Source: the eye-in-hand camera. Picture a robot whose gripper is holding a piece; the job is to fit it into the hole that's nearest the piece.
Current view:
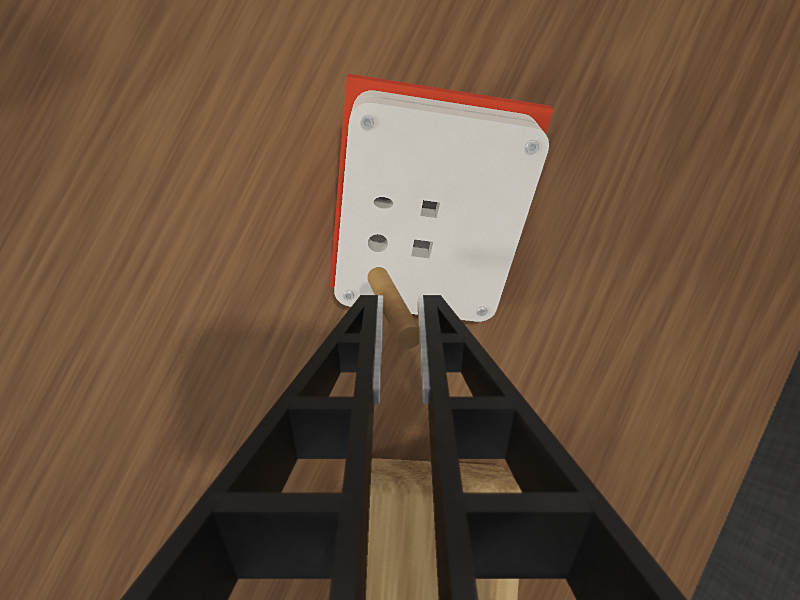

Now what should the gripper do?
Tilt the piece's back end 15 degrees left and 6 degrees to the far side, pivoting on its tip. Shift the piece 0.7 mm left. Then guide it straight in.

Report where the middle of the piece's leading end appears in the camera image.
[377, 276]

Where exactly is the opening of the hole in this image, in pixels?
[377, 243]

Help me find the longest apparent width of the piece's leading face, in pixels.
21

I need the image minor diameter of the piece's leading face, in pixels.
18

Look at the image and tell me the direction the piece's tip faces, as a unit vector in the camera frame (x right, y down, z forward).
[-0.27, -0.50, 0.82]

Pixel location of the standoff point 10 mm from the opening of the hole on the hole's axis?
[376, 257]

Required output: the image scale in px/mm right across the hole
2.9

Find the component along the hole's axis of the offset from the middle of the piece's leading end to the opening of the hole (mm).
21.9

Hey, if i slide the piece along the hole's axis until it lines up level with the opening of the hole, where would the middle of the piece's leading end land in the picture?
[379, 243]
